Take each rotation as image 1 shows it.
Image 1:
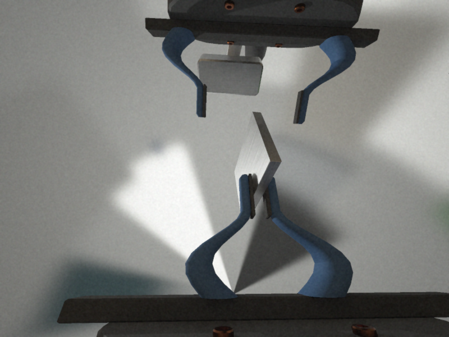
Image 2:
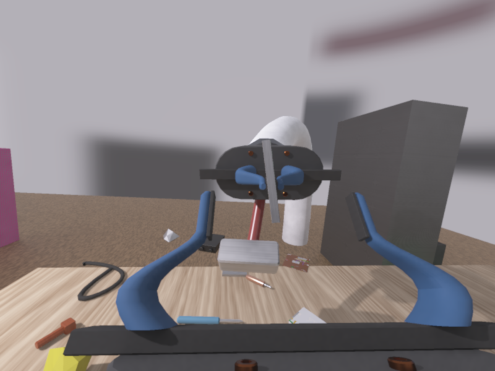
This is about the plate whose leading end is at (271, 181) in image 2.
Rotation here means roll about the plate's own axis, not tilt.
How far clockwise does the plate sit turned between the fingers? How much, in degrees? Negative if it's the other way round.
7.5
